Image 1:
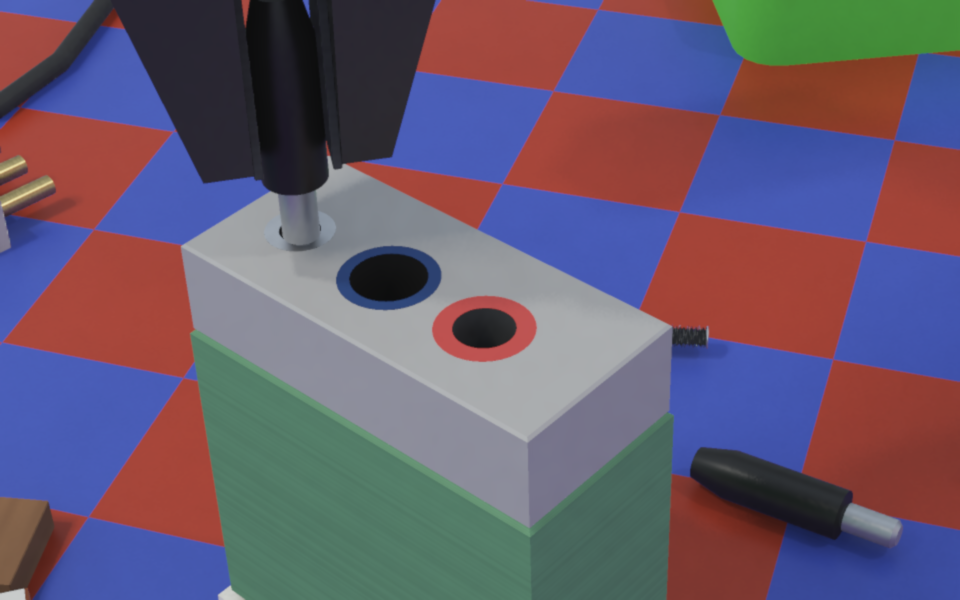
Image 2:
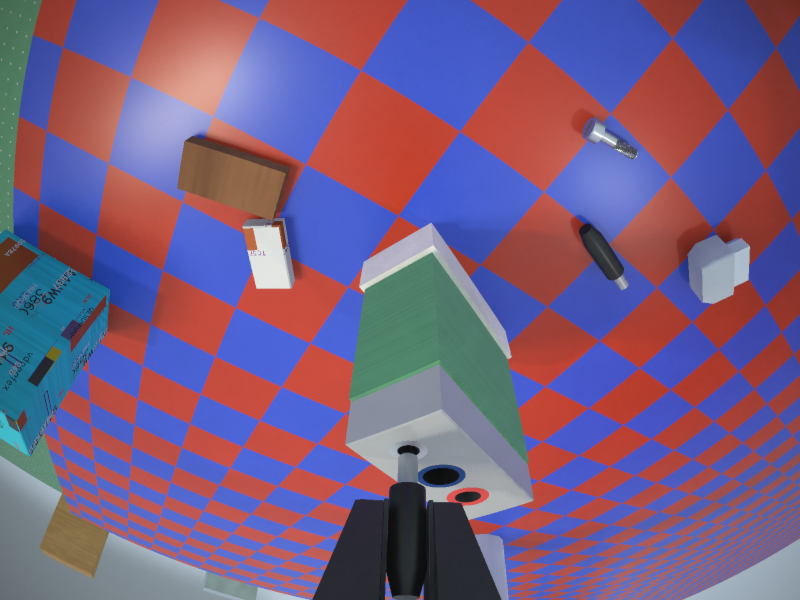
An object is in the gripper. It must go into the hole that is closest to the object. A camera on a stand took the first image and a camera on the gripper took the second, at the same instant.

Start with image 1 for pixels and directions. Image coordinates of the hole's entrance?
(300,230)

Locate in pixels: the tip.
(302,238)

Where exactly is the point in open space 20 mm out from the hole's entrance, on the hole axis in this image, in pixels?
(287,115)

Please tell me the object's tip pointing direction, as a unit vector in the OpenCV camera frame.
[0.03, 0.79, 0.62]

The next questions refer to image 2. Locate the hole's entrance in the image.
(408,451)

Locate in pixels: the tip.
(408,455)

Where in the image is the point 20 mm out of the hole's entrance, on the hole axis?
(407,516)

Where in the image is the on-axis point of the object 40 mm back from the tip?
(405,594)

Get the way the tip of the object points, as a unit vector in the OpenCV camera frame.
[0.02, -0.61, 0.79]

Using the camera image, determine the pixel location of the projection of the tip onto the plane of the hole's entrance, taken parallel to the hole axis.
(408,455)

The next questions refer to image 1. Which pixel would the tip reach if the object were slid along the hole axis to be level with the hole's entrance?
(302,239)
